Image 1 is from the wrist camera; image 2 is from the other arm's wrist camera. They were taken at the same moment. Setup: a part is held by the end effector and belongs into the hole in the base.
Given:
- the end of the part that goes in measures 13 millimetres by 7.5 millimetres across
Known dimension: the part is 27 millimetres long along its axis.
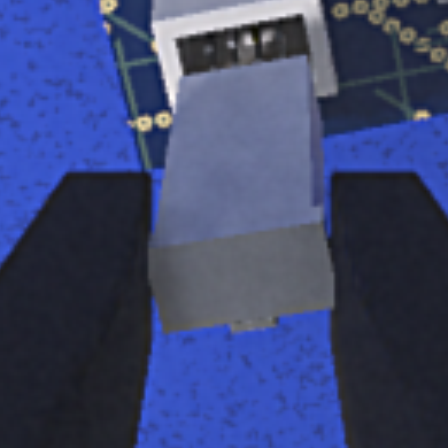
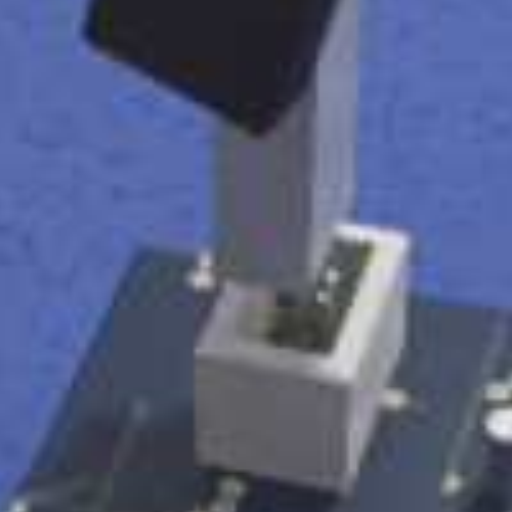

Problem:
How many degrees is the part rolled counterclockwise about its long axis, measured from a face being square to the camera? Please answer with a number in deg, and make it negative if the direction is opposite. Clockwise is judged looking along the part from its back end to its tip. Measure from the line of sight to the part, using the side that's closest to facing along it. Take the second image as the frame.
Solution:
-14.0

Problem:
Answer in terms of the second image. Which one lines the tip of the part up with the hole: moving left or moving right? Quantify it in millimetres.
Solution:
1.7 mm right

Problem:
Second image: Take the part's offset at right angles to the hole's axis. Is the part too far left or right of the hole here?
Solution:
left

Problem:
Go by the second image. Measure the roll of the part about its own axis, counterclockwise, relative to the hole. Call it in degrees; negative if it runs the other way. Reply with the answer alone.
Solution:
+0.7

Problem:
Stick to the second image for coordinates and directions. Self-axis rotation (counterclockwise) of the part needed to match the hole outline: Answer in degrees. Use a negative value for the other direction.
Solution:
-0.7

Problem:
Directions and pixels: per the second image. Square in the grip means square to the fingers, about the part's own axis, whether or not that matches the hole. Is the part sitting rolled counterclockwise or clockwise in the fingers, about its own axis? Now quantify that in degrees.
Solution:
11.8° counterclockwise

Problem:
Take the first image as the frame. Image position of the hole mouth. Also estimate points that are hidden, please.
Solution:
(246, 60)

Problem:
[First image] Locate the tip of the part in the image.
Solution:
(250, 97)

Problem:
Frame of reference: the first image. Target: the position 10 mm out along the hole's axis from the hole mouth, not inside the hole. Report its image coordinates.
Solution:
(249, 110)

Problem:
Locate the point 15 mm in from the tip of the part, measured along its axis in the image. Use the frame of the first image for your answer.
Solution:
(246, 186)

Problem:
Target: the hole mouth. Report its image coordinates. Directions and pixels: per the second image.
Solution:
(303, 289)

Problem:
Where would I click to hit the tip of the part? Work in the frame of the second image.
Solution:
(282, 240)

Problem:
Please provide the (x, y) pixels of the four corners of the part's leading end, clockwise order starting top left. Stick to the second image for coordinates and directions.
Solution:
(257, 182), (352, 199), (308, 300), (210, 282)

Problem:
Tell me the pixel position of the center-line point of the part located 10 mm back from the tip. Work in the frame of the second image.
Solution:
(285, 132)

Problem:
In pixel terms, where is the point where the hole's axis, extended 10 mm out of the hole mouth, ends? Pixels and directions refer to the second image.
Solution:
(305, 189)

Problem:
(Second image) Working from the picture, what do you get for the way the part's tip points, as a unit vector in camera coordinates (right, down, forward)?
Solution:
[0.05, 0.78, 0.62]

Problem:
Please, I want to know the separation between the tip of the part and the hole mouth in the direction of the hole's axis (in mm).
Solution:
4.5

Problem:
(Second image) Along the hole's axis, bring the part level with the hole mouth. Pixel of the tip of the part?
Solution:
(281, 284)

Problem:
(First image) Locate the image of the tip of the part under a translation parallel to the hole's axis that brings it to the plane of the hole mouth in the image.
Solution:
(249, 75)

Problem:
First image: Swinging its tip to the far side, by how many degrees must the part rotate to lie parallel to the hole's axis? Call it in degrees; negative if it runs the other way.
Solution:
+0.6
